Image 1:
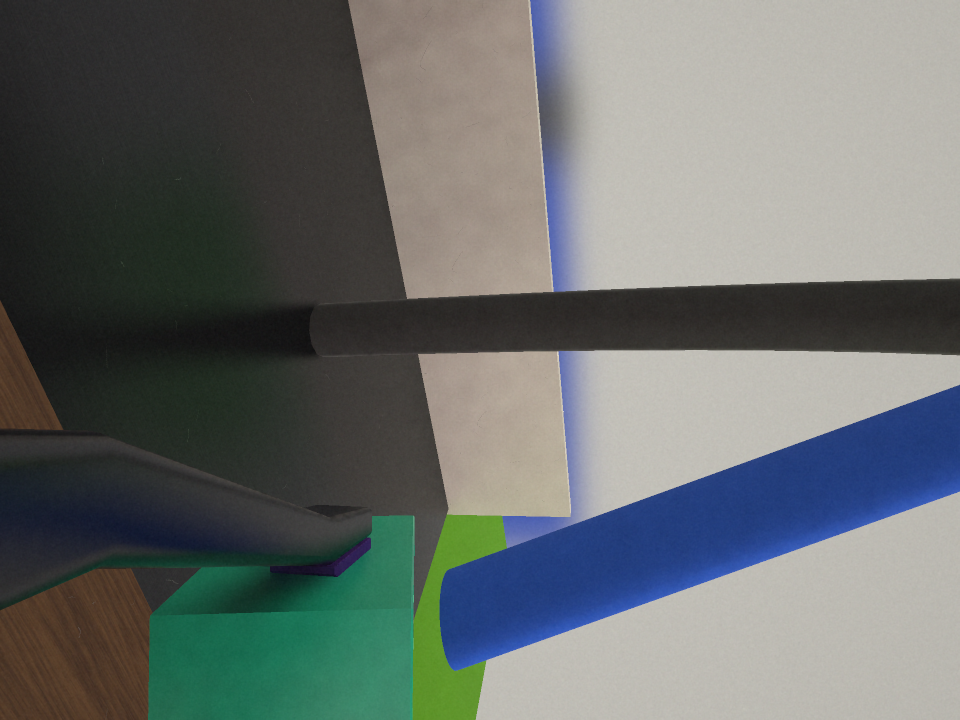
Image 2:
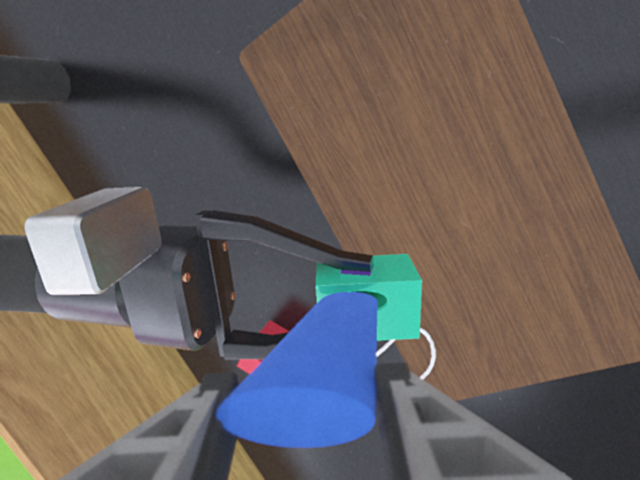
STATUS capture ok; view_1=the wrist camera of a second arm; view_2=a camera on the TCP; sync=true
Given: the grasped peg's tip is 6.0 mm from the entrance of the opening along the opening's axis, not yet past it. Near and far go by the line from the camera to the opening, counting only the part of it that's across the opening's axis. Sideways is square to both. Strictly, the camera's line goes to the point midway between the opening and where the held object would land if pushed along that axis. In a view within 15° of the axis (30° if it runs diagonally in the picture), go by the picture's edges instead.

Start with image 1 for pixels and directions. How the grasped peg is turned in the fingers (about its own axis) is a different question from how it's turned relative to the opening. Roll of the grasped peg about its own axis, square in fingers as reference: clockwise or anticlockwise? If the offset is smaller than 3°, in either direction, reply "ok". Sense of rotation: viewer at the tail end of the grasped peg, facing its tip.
ok
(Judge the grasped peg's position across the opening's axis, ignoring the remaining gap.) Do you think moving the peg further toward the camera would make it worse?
Yes
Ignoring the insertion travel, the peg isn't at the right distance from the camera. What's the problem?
It's too close to the camera.
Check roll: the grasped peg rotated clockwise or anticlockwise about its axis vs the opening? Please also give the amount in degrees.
0.6° anticlockwise
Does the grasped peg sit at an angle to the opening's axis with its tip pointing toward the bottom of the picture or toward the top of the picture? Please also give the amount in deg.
16.5° down
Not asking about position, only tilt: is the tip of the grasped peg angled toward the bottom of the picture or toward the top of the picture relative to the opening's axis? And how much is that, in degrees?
16.5° down
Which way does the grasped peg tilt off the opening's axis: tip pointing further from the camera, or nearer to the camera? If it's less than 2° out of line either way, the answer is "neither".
Further
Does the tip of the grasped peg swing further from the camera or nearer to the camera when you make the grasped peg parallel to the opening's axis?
Nearer
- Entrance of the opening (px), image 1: (413, 626)
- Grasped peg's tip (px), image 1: (453, 614)
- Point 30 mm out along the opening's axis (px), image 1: (599, 620)
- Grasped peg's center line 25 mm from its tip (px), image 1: (610, 558)
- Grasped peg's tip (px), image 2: (348, 302)
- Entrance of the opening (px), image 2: (357, 302)
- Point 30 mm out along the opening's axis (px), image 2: (364, 339)
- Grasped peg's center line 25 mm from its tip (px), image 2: (343, 313)
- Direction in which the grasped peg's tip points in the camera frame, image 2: [0.15, -0.01, 0.99]
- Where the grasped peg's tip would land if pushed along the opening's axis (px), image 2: (347, 296)
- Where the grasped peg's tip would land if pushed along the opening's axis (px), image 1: (413, 615)
